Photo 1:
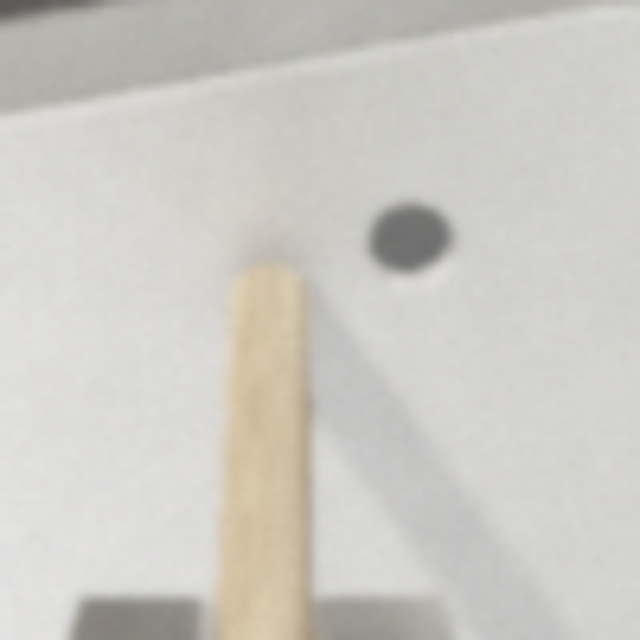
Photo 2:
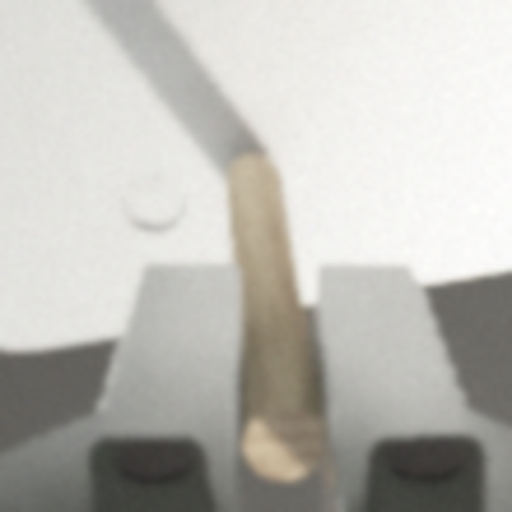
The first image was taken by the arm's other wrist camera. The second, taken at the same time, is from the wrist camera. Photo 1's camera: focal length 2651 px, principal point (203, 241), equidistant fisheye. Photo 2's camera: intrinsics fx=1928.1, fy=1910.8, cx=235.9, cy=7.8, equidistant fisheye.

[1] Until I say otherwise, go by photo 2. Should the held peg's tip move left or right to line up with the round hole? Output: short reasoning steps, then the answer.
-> Tip at (254, 181), round hole at (154, 205)
Gap along the axis ≈ 1.8 mm
Pushed straight in, it lands at (253, 173)
Its miss has a component of 98.4 px right
Scale that way ≈ 10.5 px/mm
Offset = 98.4 / 10.5 = 9.4 mm
So: Left
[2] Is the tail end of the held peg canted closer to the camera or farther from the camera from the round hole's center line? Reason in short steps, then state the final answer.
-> Tip at (254, 181)
50 mm back along its center line: (280, 405)
If it were straight, that would be at (260, 468)
The difference has a component of 61.9 px closer to the camera
At about 11.9 px/mm, that's 61.9 / 11.9 = 5.2 mm
Its tail end leans asin(5.2 / 50) = 6° that way, so its tip points farther from the camera
So: Closer
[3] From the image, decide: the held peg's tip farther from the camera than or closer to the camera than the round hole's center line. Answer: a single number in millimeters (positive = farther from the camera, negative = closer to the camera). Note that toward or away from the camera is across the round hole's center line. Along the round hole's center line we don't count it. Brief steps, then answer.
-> Photo 2: tip at (254, 181), round hole at (154, 205)
Photo 1: tip at (269, 300), round hole at (411, 244)
Let g be the gap along the axis, d the offset away from photo 2's camera, and s the offset to the right in photo 2
s ≈ 9.4 mm
In photo 2 it looks -3.1 mm out along the axis: 0.43 g + 0.9 d - 0.05 s = -3.1
In photo 1 it looks 1.6 mm out along the axis: 0.34 g - 0.91 d - 0.25 s = 1.6
Solving: g = 1.7 mm, d = -3.7 mm
So: -3.7
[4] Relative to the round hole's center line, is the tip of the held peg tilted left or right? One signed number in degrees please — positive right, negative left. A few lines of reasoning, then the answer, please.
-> Tip at (254, 181)
50 mm back along its center line: (280, 405)
If it were straight, that would be at (260, 468)
The difference has a component of 17.4 px right
At about 14.26 px/mm, that's 17.4 / 14.26 = 1.2 mm
Its tail end leans asin(1.2 / 50) = 1° that way, so its tip points left
So: -1
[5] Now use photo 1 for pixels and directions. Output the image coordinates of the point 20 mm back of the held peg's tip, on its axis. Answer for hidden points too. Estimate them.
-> (267, 450)
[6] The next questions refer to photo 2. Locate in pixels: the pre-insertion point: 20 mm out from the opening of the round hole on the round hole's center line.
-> (145, 302)
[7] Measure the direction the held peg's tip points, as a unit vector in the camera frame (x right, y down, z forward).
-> [-0.03, -0.23, 0.97]
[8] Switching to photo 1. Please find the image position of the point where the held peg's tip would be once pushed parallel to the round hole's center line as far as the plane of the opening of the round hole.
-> (268, 291)
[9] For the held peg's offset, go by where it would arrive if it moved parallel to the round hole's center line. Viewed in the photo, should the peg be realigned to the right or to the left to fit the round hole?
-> Right
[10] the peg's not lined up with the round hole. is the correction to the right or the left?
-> to the right
